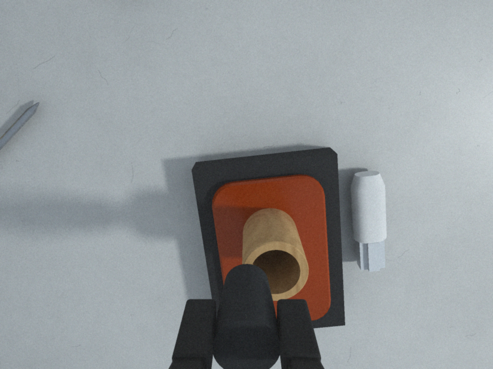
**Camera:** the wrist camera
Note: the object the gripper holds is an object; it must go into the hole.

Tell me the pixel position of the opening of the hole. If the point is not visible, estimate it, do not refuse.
(275, 272)

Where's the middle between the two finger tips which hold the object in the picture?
(246, 313)

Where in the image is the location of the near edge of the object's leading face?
(244, 263)

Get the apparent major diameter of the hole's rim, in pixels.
50

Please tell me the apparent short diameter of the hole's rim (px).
44

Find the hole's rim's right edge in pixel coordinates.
(300, 270)

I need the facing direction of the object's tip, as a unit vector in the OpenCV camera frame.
[0.00, -0.32, 0.95]

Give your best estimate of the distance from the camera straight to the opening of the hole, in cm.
13.8 cm

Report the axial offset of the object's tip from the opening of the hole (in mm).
7

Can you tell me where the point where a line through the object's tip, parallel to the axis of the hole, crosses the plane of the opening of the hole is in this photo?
(246, 272)

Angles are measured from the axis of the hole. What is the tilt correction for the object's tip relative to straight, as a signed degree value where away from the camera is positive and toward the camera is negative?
+2°

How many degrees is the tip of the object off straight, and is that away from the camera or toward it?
2°, toward the camera

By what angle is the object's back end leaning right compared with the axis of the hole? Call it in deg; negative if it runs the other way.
0

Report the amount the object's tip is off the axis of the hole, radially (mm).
10

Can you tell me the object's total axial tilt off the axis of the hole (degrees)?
2
